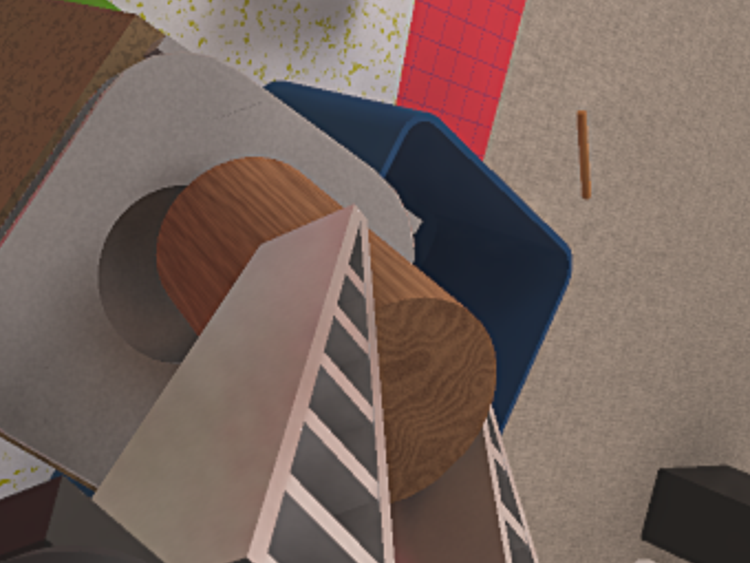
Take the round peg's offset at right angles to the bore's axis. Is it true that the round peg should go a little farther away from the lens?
No
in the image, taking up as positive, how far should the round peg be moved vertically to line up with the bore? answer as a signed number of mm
-5.5 mm
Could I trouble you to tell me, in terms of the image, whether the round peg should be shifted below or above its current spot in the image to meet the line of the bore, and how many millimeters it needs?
Below, 5.5 mm
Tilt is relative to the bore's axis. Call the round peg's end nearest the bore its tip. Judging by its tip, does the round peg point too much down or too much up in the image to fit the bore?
up
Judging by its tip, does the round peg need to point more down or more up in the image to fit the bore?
down
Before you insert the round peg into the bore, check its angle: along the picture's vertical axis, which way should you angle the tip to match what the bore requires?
Down
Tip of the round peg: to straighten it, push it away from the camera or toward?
Away
